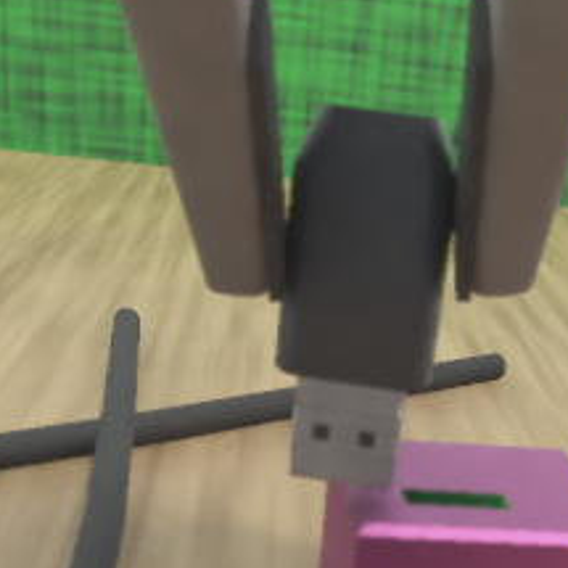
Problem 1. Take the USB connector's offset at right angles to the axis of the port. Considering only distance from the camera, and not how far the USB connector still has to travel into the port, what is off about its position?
It is too close to the camera
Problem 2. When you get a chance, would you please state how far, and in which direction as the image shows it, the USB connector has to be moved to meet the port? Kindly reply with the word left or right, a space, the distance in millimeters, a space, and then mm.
right 14 mm
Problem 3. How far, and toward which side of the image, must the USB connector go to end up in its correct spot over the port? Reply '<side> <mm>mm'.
right 14mm
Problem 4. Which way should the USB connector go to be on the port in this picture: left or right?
right
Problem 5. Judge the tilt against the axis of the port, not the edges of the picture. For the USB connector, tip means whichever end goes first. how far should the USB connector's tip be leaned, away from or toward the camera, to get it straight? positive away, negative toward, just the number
+5°
